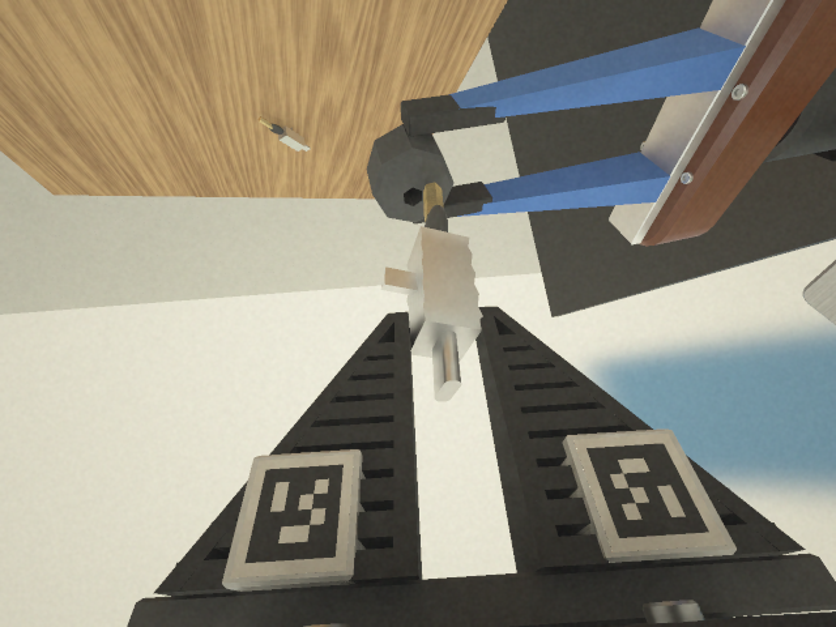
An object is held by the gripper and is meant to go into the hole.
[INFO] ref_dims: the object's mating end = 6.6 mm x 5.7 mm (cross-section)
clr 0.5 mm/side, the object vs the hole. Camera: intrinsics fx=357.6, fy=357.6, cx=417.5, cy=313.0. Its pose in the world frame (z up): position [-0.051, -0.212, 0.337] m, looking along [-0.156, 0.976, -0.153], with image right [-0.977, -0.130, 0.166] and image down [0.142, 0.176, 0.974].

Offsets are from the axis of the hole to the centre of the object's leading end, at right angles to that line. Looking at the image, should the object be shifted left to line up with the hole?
Yes
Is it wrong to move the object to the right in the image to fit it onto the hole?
Yes
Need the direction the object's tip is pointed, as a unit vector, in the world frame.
[-0.19, 0.49, -0.85]
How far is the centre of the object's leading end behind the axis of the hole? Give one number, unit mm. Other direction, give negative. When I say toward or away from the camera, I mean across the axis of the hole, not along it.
-1.5
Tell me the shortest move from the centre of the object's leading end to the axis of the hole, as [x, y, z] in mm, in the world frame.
[6.2, 3.4, 1.9]
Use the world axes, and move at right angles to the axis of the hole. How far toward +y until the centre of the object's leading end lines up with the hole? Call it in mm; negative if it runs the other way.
3.4
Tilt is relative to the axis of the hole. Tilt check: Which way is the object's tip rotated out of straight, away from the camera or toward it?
The tip is rotated 5° away from the camera.
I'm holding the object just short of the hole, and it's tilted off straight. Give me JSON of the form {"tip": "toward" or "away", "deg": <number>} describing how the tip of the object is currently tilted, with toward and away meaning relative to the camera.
{"tip": "away", "deg": 5}
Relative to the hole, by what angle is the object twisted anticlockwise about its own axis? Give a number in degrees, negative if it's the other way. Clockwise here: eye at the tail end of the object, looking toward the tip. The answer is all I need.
-18
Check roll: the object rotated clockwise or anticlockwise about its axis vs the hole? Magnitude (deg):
clockwise, 18 degrees
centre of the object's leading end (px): x=432, y=189
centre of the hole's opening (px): x=413, y=197
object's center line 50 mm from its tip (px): x=440, y=294
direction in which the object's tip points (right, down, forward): [-0.02, -0.77, 0.64]
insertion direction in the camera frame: [-0.21, -0.77, 0.61]
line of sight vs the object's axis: 31 degrees
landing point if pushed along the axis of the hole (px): x=430, y=185
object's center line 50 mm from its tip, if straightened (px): x=476, y=295
